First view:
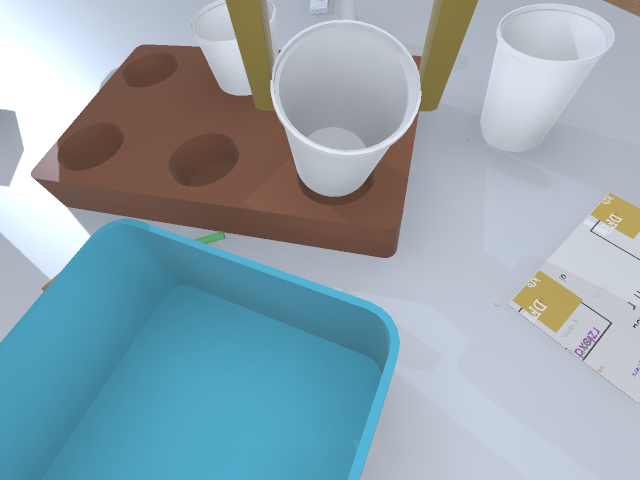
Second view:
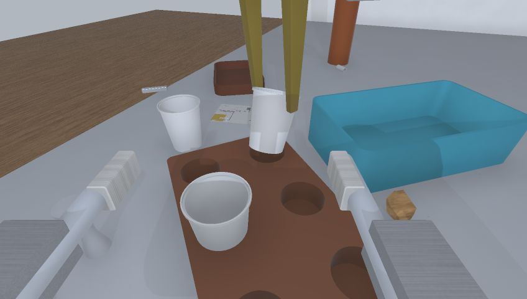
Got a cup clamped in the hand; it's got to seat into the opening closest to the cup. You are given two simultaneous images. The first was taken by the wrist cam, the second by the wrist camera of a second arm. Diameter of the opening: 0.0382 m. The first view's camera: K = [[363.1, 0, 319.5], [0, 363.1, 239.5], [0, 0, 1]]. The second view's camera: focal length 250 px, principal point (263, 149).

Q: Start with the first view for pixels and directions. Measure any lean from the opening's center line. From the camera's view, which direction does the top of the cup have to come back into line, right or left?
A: Left
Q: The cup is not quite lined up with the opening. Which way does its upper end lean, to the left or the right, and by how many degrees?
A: To the right, 7°
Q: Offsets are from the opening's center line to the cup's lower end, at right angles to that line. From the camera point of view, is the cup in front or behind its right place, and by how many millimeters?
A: Behind, 2.3 mm
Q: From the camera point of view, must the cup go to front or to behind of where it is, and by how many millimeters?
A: To front, 2.3 mm
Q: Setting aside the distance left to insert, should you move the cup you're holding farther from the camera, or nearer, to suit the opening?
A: Nearer
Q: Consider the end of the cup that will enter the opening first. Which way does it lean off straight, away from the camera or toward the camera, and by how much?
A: Away from the camera, 21°
